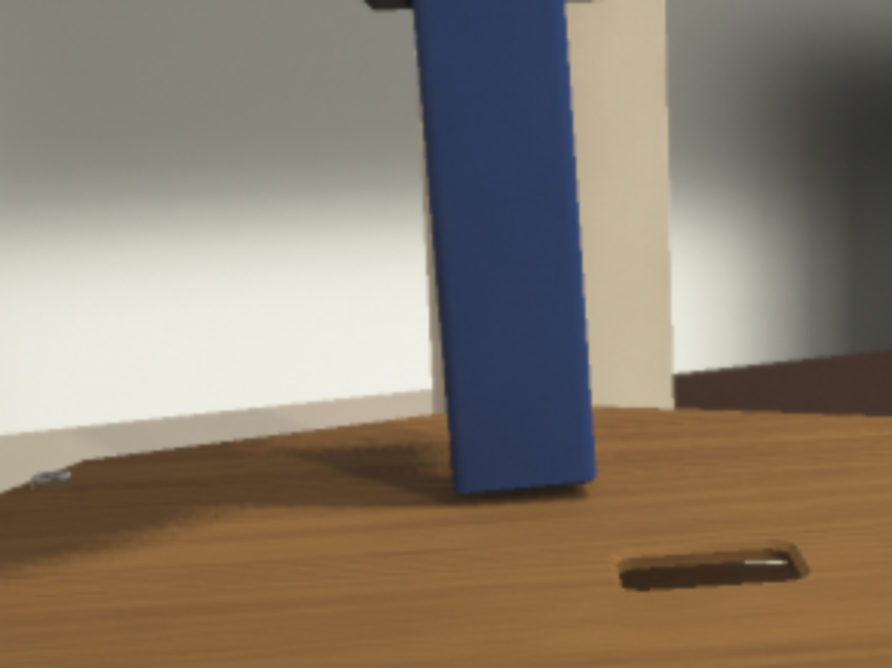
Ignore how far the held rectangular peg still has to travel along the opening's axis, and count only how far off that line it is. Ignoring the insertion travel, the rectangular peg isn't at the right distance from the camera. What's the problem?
It's too far from the camera.
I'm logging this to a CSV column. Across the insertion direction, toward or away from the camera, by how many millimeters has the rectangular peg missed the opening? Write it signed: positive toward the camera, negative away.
-32
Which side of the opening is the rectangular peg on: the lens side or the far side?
the far side
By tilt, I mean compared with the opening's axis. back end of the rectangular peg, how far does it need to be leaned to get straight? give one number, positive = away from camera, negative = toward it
+4°
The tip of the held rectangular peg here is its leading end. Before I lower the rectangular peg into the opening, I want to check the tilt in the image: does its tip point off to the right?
Yes
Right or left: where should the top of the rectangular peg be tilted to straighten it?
right
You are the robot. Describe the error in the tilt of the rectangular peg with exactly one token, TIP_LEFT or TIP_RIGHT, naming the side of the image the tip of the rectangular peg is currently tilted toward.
TIP_RIGHT
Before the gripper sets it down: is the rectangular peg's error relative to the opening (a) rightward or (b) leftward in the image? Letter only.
b
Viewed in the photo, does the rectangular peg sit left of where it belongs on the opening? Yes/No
Yes
